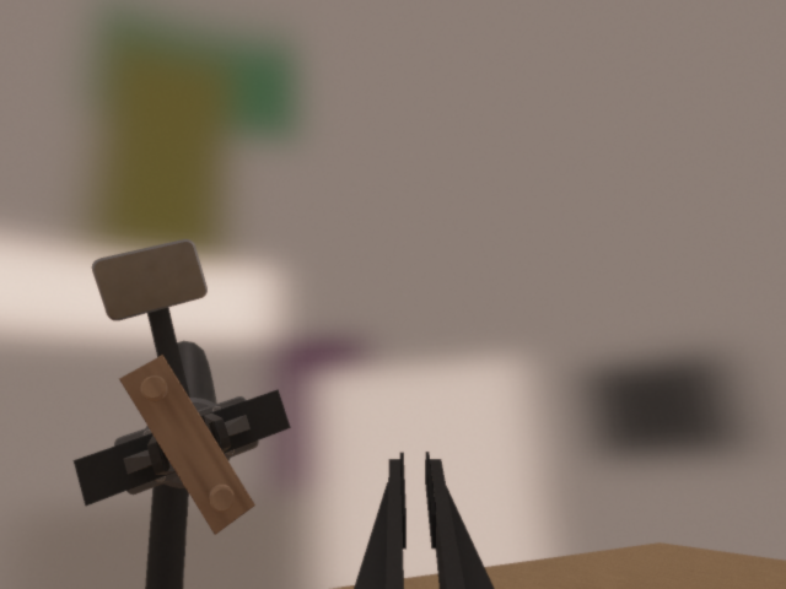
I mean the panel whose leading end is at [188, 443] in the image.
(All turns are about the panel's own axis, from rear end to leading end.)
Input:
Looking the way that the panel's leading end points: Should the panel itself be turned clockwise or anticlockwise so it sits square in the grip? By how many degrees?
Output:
13.9° anticlockwise
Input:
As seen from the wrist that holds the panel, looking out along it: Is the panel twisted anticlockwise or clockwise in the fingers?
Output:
Clockwise
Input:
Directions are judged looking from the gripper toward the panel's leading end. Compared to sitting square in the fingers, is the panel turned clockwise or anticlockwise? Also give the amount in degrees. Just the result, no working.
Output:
13.9° clockwise
